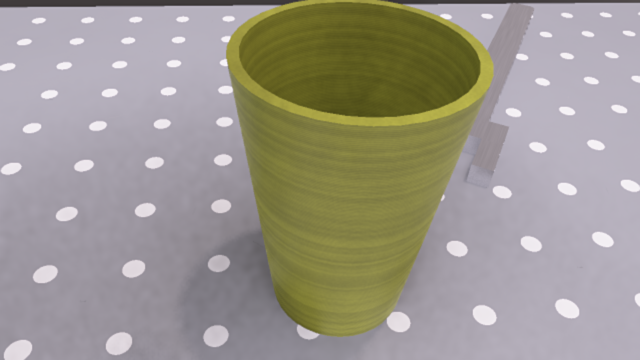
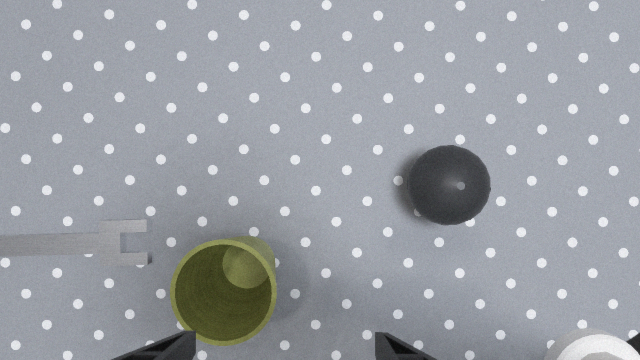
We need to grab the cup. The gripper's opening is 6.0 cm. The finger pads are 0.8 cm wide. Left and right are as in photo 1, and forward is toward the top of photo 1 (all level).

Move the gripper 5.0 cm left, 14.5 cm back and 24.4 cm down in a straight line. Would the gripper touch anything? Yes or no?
Yes
